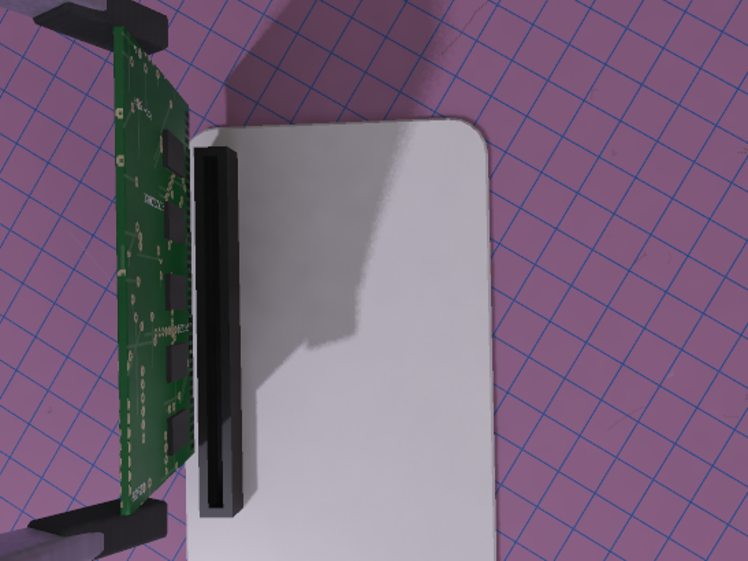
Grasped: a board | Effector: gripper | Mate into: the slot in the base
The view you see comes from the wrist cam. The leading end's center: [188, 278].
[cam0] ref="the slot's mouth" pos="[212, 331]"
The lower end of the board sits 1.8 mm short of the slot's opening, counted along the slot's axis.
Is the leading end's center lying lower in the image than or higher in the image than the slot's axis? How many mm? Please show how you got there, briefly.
Leading end at [188, 278], slot at [212, 331]
Gap along the axis ≈ 1.8 mm
Pushed straight in, it lands at [191, 279]
Its miss has a component of 52.6 px up in the image
Scale that way ≈ 4.37 px/mm
Offset = 52.6 / 4.37 = 12.0 mm
Answer: Higher, 12.0 mm

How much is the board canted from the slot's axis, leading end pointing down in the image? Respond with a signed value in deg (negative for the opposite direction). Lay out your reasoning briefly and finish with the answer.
Leading end at [188, 278]
30 mm back along its center line: [148, 273]
If it were straight, that would be at [117, 273]
The difference has a component of 0.4 px down in the image
At about 5.49 px/mm, that's 0.4 / 5.49 = 0.1 mm
Its rear end leans asin(0.1 / 30) = 0° that way
Answer: 0

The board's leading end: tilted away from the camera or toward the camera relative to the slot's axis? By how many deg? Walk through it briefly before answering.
If it were straight, the board would be seen about 24° from end-on
It's seen about 13° from end-on
Its rear end leans 24 - 13 = 11° toward the camera, so its leading end points away from the camera
Answer: Away, 11 deg

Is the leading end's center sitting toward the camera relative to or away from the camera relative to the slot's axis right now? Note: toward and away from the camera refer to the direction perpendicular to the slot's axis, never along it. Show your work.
Leading end at [188, 278], slot at [212, 331]
Gap along the axis ≈ 1.8 mm
Pushed straight in, it lands at [191, 279]
Its miss has a component of 20.7 px away from the camera
Scale that way ≈ 4.24 px/mm
Offset = 20.7 / 4.24 = 4.9 mm
Answer: Away

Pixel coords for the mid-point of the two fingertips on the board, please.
[151, 273]

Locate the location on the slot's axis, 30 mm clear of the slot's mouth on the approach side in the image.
[148, 338]

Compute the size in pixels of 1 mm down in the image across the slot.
4.4

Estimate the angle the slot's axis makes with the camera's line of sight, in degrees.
22 deg

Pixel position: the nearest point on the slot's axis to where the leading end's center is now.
[209, 331]
